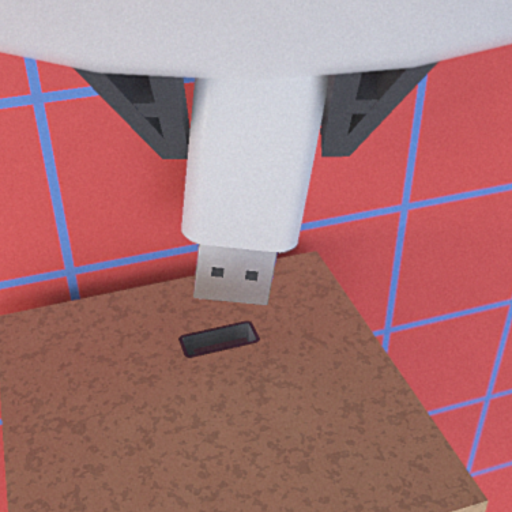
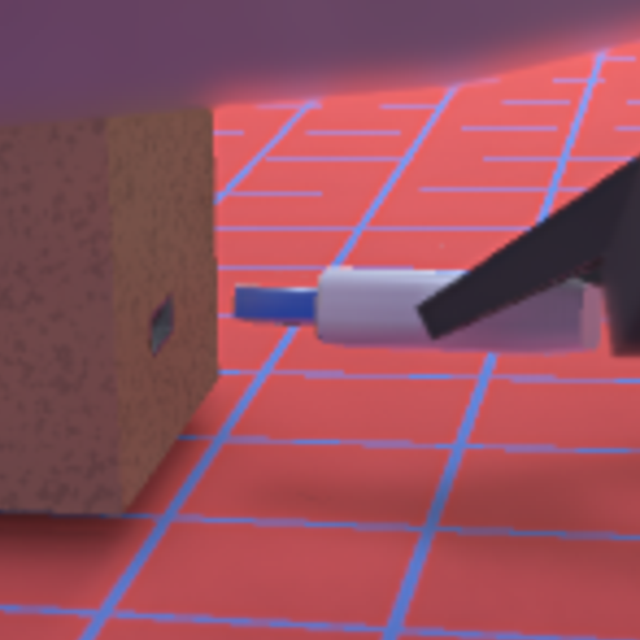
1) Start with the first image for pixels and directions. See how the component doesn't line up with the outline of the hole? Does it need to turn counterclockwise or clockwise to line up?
counterclockwise
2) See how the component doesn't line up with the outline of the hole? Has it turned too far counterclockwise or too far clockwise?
clockwise
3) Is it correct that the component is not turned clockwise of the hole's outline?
No
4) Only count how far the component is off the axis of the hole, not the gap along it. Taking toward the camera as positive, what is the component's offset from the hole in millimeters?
3 mm
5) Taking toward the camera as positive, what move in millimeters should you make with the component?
-3 mm
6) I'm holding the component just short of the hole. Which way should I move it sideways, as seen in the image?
Left.
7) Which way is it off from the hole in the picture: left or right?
Right
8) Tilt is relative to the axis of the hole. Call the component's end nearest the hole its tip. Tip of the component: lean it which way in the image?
Right
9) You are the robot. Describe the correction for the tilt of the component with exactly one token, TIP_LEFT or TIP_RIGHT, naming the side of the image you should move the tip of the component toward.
TIP_RIGHT
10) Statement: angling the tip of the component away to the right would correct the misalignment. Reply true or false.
true
